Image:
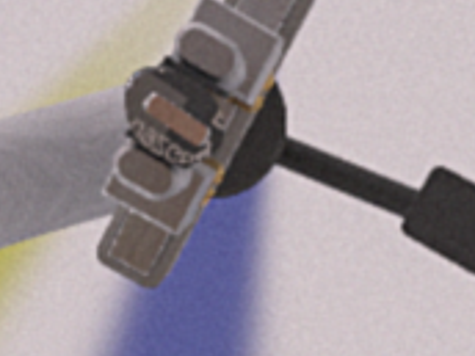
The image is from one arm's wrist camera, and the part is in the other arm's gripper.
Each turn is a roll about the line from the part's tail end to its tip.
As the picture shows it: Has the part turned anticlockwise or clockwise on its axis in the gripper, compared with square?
clockwise
